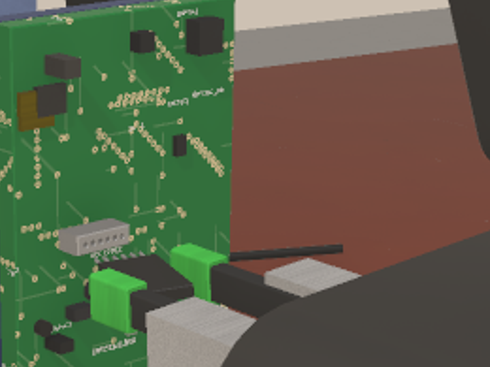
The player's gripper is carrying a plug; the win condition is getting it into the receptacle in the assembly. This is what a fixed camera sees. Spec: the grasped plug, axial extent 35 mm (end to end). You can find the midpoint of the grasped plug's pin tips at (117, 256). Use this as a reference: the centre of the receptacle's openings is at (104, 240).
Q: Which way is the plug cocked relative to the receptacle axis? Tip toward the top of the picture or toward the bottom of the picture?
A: Up
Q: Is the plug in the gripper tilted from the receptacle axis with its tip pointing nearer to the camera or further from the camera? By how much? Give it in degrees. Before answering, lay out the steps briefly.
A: If it were straight, the plug would be seen about 43° from end-on
It's seen about 26° from end-on
Its rear end leans 43 - 26 = 17° nearer to the camera, so its tip points further from the camera
So: 17° further
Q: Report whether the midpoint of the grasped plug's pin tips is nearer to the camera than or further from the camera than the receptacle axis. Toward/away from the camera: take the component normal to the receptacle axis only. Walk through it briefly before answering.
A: Tip at (117, 256), receptacle at (104, 240)
Gap along the axis ≈ 5.7 mm
Pushed straight in, it lands at (104, 251)
Its miss has a component of 3.9 px further from the camera
Scale that way ≈ 2.73 px/mm
Offset = 3.9 / 2.73 = 1.4 mm
So: Further
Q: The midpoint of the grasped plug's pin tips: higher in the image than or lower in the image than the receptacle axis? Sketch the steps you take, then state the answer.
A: Tip at (117, 256), receptacle at (104, 240)
Gap along the axis ≈ 5.7 mm
Pushed straight in, it lands at (104, 251)
Its miss has a component of 10.3 px toward the bottom of the picture
Scale that way ≈ 3.69 px/mm
Offset = 10.3 / 3.69 = 2.8 mm
So: Lower
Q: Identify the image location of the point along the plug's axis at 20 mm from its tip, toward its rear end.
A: (144, 278)
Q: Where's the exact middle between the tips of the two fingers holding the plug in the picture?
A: (140, 280)
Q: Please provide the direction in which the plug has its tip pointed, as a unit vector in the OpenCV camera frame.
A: [-0.37, -0.34, 0.86]
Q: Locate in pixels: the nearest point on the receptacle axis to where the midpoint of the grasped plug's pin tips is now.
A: (117, 245)
